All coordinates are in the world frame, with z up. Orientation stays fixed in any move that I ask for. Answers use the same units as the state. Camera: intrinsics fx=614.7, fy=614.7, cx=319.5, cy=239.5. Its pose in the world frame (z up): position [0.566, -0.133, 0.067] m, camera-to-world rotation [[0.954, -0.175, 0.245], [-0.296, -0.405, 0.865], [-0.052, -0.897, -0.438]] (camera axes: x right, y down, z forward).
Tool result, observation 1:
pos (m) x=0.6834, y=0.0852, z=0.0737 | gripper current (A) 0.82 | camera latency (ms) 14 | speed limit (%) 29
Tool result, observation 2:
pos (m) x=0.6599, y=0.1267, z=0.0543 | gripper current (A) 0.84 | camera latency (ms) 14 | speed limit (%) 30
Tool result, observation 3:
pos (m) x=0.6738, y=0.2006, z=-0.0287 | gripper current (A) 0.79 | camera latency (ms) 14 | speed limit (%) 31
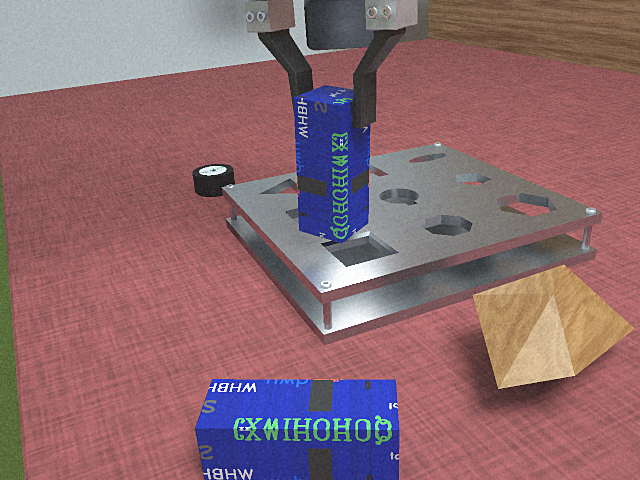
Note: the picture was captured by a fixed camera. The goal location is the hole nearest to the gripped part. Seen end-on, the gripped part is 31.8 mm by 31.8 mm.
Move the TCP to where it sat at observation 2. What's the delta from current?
x=-0.0139, y=-0.0739, z=0.0830
